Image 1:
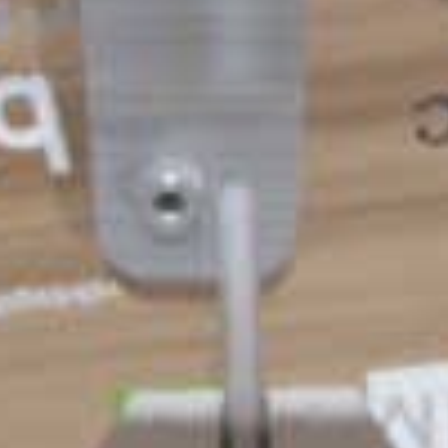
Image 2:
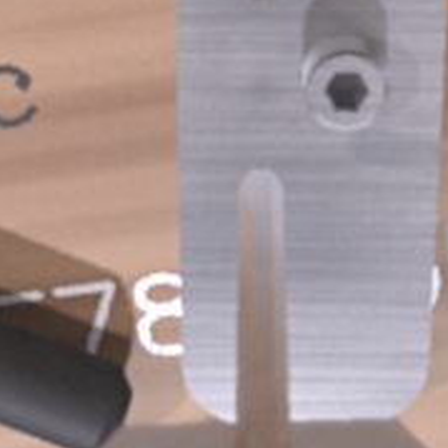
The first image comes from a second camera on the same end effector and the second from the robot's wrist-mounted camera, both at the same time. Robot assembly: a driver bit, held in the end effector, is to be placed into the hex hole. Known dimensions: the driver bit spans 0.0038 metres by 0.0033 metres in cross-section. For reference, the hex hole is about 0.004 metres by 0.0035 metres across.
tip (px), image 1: [236, 198]
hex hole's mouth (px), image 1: [169, 206]
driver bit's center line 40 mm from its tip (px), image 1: [243, 407]
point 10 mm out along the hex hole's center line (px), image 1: [166, 253]
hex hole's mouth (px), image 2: [346, 91]
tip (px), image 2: [260, 185]
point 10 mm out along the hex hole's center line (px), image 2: [353, 132]
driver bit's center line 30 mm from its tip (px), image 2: [262, 391]
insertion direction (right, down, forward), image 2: [-0.02, -0.38, 0.92]
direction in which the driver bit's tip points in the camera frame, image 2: [-0.01, -0.47, 0.88]
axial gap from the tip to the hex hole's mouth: 7.9 mm
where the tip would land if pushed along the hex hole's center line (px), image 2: [260, 151]
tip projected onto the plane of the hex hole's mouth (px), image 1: [236, 162]
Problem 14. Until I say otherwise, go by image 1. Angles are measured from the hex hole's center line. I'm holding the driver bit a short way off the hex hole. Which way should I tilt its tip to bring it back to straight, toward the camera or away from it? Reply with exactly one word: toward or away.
toward
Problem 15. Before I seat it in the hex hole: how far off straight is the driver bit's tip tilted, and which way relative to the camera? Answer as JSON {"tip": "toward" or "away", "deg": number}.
{"tip": "away", "deg": 6}
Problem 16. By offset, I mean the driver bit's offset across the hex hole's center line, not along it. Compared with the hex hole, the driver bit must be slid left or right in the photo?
Left
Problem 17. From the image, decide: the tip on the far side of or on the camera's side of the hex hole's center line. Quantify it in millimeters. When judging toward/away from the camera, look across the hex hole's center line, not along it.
camera's side, 6.0 mm
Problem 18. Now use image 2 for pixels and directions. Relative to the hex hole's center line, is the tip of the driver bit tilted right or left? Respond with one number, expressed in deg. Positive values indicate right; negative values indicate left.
+1
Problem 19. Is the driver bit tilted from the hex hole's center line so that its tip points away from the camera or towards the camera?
towards
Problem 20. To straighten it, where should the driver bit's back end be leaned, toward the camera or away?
It should be leaned toward the camera.
